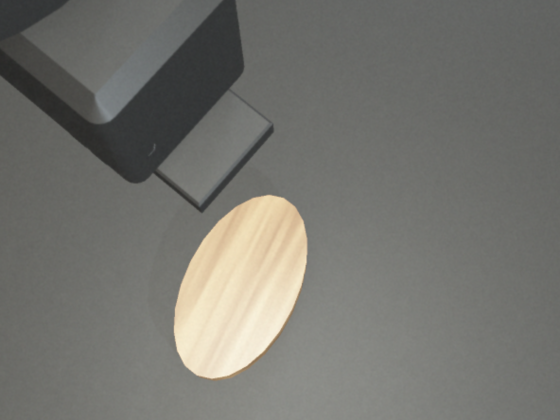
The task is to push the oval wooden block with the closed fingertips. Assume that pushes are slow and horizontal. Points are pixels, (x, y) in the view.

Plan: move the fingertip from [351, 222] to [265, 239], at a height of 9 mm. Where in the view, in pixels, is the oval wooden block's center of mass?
[242, 287]

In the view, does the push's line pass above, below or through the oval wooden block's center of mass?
Above it

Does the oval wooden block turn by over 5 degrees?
Yes.
